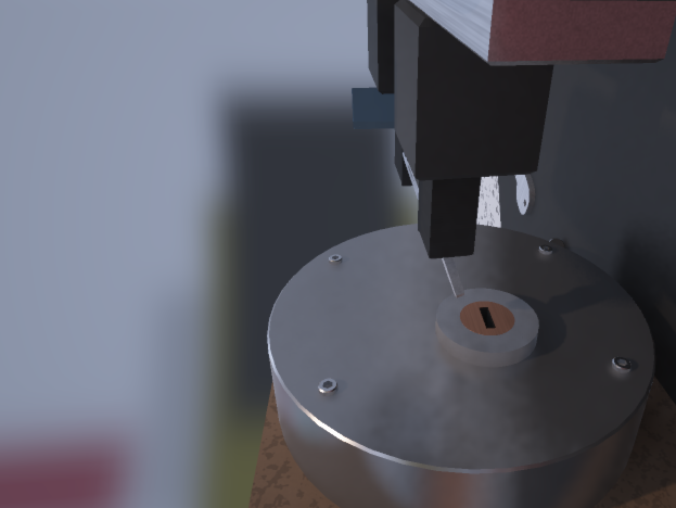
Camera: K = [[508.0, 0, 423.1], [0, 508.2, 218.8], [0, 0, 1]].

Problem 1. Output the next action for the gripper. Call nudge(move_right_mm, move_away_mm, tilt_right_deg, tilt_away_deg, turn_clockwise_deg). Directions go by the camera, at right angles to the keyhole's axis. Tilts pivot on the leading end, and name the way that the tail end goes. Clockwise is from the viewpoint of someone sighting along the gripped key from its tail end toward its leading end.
nudge(7.8, 2.2, 18, 4, 4)
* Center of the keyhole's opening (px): [487, 317]
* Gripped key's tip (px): [458, 293]
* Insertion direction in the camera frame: [-0.02, 0.89, 0.46]
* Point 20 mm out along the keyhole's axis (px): [493, 253]
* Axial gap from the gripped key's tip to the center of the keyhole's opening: 8.3 mm
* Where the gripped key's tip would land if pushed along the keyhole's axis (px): [457, 319]
